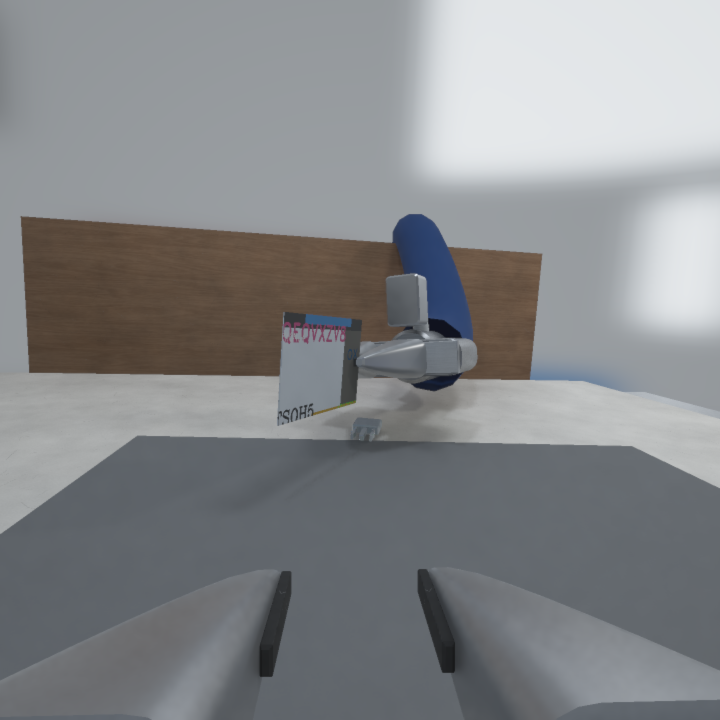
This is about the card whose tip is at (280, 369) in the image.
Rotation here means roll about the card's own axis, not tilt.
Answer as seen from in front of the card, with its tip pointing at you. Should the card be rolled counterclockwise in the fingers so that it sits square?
yes

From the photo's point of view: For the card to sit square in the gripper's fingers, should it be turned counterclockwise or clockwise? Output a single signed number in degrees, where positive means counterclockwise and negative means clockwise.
8

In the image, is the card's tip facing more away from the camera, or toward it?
toward

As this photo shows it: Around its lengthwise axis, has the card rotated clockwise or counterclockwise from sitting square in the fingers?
clockwise

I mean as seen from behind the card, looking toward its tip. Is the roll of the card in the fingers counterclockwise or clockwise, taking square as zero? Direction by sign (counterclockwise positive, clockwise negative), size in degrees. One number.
8
